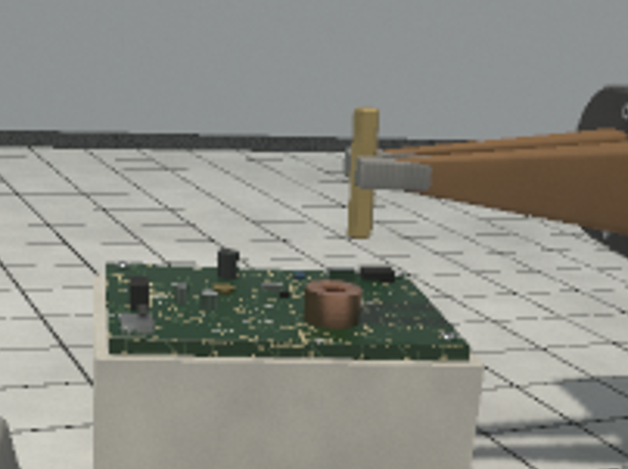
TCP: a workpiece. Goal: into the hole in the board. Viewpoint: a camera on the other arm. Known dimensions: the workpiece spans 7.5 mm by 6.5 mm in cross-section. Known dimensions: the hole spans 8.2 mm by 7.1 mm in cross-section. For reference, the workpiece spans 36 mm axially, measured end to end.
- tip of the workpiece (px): (359, 236)
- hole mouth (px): (333, 287)
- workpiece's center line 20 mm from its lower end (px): (363, 167)
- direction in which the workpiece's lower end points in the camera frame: [-0.06, 0.92, 0.39]
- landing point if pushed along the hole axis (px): (354, 288)
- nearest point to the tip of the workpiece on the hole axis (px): (338, 235)
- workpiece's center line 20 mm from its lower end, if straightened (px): (365, 167)

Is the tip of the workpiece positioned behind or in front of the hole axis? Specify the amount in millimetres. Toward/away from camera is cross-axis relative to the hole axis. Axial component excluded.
Unclear from this view: somewhere between 5 mm in front and 10 mm behind. A closer look or another angle would help.

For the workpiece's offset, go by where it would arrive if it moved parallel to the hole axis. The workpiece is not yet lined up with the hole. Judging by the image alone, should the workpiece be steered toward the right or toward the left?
Toward the left

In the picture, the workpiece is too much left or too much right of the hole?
Too much right

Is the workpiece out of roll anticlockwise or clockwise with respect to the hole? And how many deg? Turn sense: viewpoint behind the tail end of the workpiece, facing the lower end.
Unclear from this view: probably between 34 degrees clockwise and 23 degrees anticlockwise. I'd look again from closer, or from another side.

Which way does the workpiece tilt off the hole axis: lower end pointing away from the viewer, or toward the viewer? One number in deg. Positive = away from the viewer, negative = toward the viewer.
1
